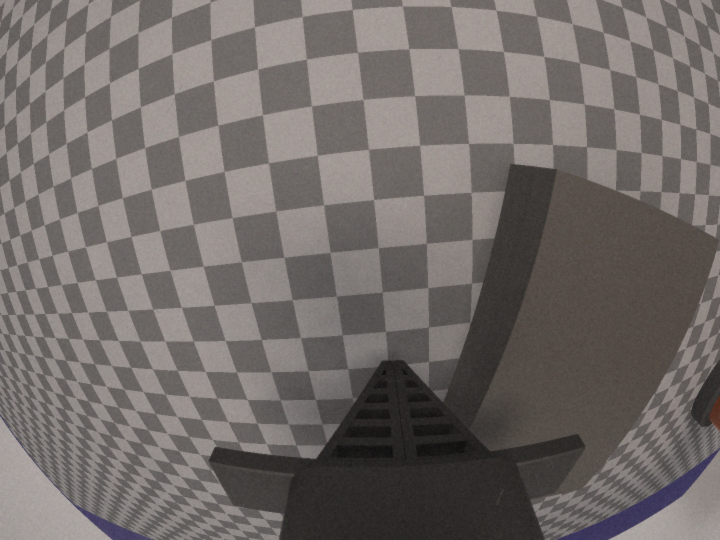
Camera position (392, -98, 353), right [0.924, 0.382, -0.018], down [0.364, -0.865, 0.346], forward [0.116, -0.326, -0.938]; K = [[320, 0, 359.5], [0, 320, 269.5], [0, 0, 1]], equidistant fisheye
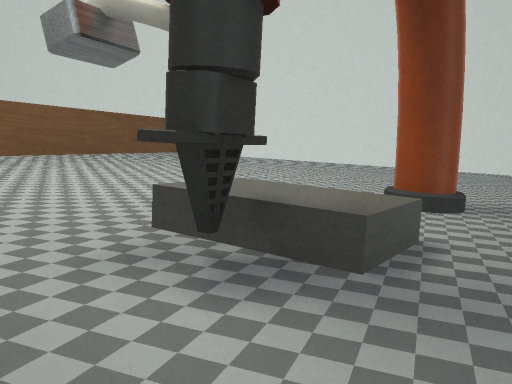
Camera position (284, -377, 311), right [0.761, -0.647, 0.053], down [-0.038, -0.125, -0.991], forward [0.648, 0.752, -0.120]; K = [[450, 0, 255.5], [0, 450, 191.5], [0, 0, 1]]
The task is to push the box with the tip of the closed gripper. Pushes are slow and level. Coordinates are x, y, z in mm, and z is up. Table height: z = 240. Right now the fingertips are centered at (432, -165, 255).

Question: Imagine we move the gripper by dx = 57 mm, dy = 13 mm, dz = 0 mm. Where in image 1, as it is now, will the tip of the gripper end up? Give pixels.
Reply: (521, 379)

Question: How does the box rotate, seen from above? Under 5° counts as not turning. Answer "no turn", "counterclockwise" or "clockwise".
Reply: no turn
